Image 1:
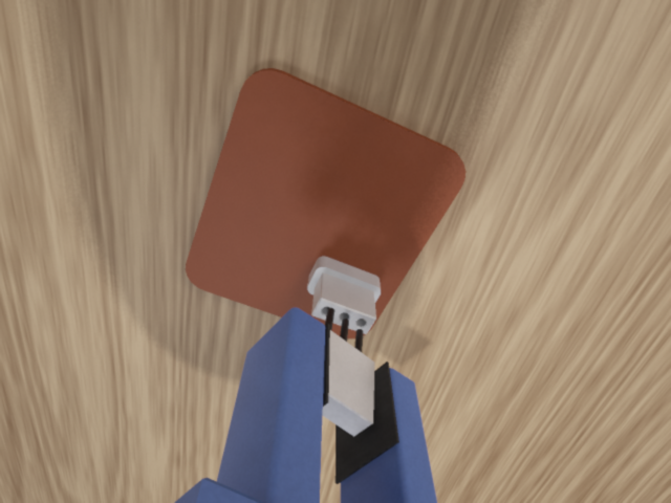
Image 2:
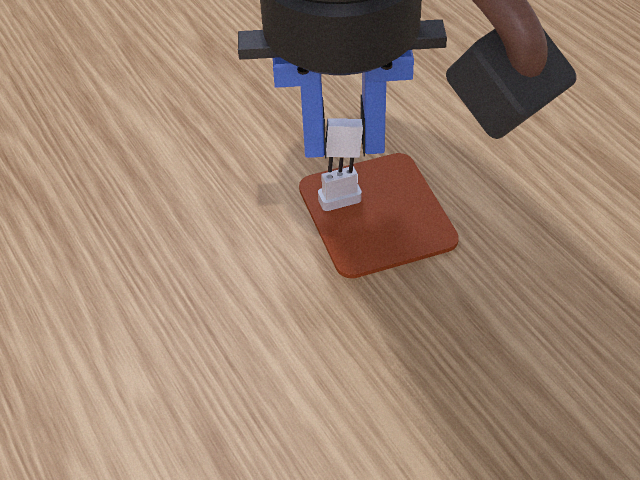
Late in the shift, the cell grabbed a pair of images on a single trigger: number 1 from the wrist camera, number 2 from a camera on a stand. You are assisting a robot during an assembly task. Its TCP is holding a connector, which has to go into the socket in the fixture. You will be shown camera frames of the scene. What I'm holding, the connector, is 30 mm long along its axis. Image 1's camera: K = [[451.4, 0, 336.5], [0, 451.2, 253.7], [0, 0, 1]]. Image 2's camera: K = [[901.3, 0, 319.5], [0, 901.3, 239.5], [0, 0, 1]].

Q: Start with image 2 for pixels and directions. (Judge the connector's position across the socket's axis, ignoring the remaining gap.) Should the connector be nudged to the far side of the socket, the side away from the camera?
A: Yes

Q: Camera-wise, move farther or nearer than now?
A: Farther

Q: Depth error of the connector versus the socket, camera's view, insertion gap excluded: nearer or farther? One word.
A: nearer

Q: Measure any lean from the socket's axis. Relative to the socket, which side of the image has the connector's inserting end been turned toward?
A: Left

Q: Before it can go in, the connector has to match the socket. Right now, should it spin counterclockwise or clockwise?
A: counterclockwise

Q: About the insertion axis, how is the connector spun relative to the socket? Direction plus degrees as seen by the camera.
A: CW 16°

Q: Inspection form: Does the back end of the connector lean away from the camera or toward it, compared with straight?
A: The back end leans 2° away from the camera.
